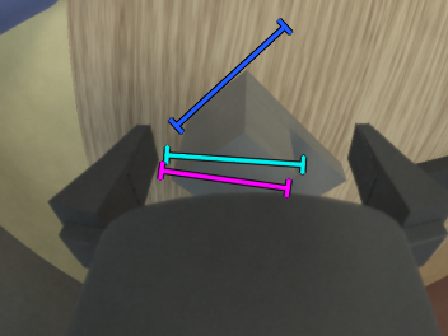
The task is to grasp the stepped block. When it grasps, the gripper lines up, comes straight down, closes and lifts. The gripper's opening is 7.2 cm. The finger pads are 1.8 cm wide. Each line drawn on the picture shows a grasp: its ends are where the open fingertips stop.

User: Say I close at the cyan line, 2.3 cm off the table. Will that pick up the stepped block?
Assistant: No
